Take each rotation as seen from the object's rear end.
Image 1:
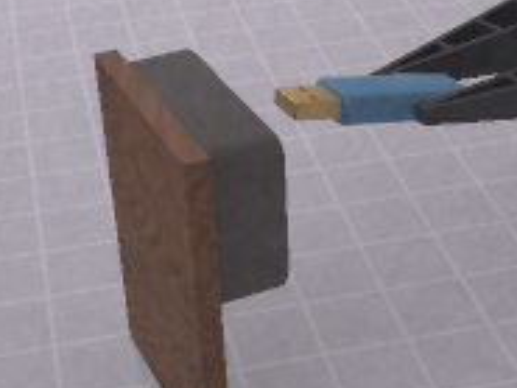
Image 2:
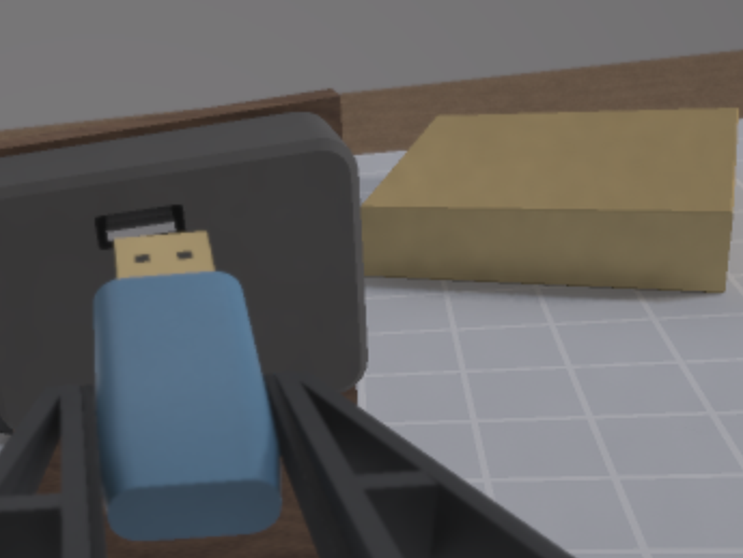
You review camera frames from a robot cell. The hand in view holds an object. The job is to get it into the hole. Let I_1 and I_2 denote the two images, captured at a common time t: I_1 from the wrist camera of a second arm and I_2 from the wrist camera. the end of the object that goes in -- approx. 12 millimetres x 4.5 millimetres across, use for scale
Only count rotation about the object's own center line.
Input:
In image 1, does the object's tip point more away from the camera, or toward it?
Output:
Toward
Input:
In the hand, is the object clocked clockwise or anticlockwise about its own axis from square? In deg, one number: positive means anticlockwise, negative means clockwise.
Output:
2.5
